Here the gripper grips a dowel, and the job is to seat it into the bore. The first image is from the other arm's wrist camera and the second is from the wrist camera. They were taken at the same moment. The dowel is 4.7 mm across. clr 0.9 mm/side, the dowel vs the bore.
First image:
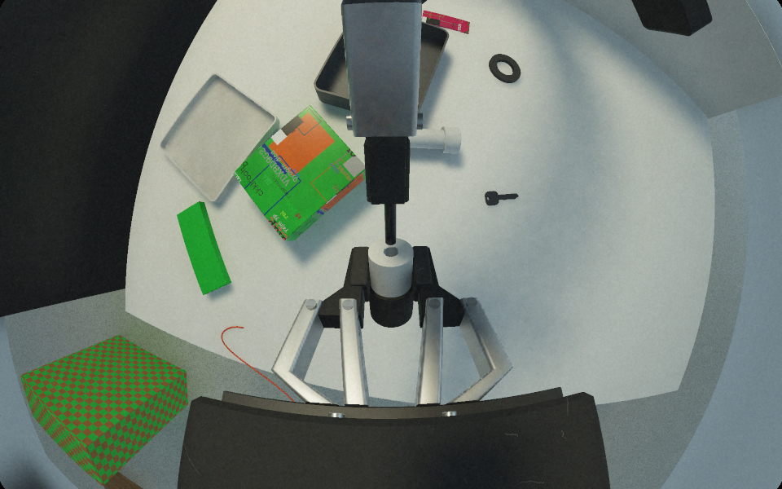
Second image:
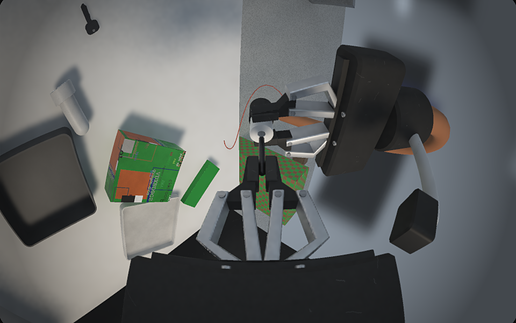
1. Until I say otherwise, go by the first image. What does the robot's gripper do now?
It's lined up and straight, so slide it straight in.
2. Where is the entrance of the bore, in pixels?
(390, 251)
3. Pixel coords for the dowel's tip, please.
(390, 242)
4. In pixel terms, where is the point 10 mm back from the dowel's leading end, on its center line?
(390, 223)
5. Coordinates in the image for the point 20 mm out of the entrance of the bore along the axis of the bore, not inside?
(390, 213)
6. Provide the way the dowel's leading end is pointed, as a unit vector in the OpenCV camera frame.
[0.01, 0.78, 0.63]
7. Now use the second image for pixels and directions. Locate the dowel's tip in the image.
(261, 138)
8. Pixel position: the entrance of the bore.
(261, 134)
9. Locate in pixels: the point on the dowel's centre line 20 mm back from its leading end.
(261, 155)
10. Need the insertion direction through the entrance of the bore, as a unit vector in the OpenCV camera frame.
[0.00, -0.75, 0.66]
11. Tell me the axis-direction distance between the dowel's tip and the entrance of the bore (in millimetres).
4.8
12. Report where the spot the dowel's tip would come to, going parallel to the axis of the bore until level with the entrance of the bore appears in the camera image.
(261, 134)
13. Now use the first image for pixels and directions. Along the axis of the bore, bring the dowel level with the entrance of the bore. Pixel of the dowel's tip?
(390, 251)
